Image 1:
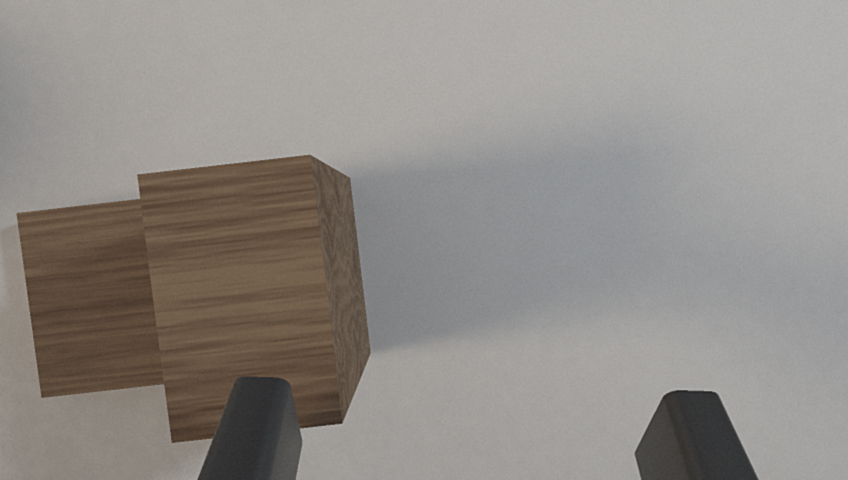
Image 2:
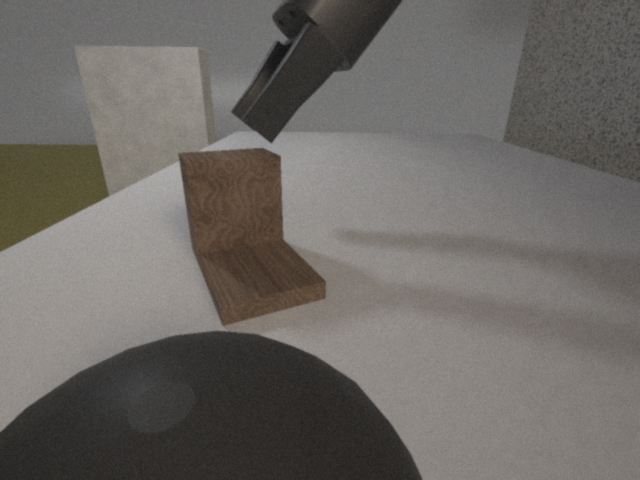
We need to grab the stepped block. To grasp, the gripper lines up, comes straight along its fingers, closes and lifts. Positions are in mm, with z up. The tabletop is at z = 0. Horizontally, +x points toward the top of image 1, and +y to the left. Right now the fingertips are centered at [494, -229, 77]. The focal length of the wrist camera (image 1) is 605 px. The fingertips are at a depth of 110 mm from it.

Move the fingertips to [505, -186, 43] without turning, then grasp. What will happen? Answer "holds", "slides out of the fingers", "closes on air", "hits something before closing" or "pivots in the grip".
holds
